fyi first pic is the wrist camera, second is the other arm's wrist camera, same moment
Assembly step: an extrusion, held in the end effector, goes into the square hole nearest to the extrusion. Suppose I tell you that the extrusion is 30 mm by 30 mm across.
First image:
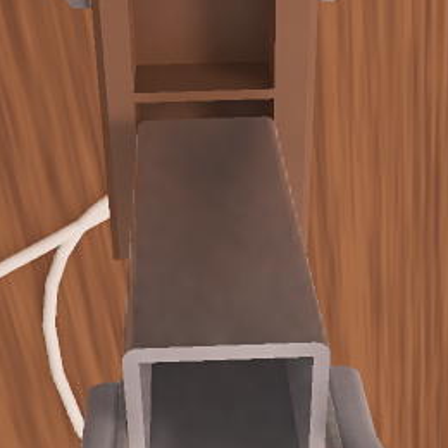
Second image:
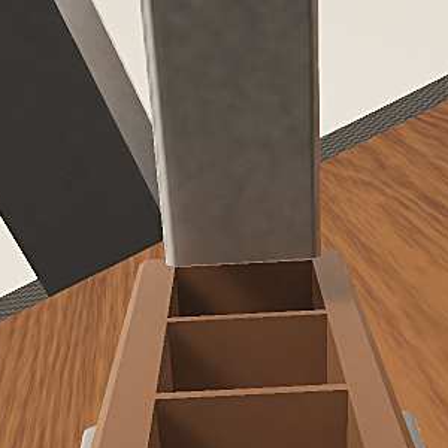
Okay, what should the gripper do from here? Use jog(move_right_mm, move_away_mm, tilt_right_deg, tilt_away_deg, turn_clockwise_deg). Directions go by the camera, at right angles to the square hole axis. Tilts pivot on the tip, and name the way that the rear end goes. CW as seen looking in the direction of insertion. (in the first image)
jog(-0.1, 0.3, 0, 0, 0)
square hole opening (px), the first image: (205, 167)
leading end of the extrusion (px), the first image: (207, 184)
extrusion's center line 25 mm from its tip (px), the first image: (211, 234)
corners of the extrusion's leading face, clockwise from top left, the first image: (136, 120), (275, 116), (273, 243), (144, 247)
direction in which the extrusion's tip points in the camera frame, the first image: [-0.03, -0.60, 0.80]
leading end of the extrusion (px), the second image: (242, 239)
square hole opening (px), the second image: (245, 286)
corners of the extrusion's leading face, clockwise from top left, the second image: (173, 223), (308, 215), (322, 257), (165, 267)
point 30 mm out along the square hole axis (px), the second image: (237, 139)
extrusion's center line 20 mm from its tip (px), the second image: (236, 138)
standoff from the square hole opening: 10 mm
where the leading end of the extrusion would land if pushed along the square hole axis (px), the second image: (244, 287)
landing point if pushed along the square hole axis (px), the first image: (206, 166)
